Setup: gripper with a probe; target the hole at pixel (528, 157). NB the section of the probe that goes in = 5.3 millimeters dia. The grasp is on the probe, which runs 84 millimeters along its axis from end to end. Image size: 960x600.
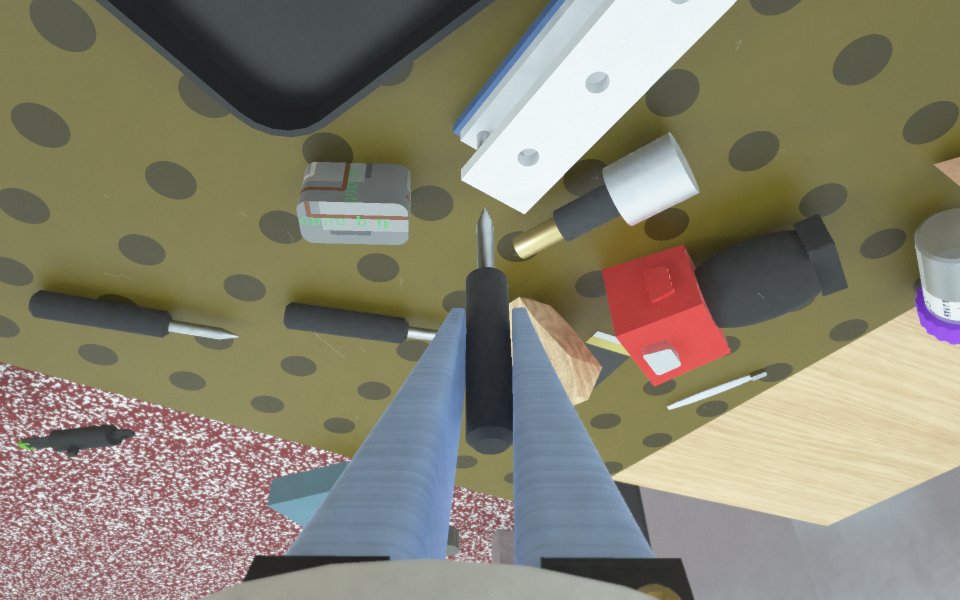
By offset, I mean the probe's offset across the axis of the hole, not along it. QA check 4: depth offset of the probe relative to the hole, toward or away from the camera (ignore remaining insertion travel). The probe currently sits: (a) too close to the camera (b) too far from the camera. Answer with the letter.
b
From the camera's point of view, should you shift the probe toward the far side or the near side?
The near side
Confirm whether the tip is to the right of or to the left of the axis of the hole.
left
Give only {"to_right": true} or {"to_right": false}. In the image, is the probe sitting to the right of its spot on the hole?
{"to_right": false}
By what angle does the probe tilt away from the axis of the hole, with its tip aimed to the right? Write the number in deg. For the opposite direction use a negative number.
0.8
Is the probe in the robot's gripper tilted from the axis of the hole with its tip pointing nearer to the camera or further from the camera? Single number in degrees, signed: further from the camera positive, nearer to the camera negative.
-0.2
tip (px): [484, 208]
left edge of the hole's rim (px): [517, 158]
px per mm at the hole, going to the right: 3.3
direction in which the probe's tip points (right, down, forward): [-0.01, -0.76, 0.65]
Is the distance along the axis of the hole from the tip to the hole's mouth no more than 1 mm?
no
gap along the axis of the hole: 3 mm
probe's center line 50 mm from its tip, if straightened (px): [490, 332]
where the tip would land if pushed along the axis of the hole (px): [484, 201]
